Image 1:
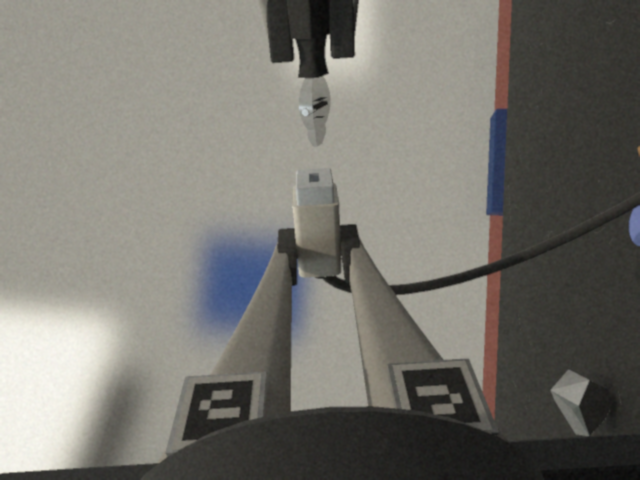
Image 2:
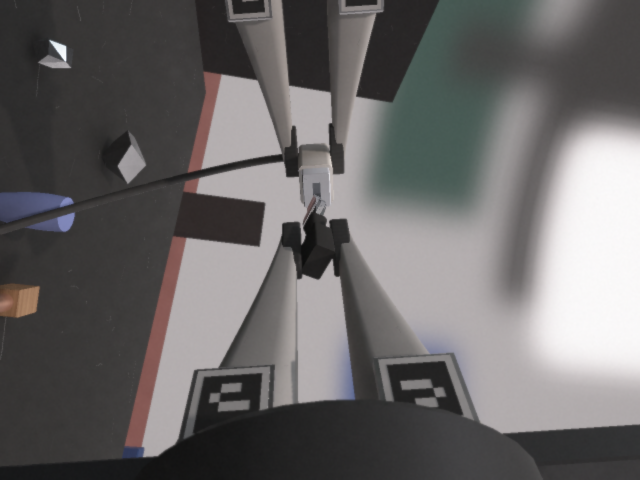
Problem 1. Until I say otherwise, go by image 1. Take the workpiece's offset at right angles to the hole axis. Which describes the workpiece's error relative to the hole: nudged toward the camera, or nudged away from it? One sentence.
It's nudged toward the camera.

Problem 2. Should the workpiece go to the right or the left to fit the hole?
It should go to the left.

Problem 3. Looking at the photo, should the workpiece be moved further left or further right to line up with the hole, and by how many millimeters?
Further left, 2 mm
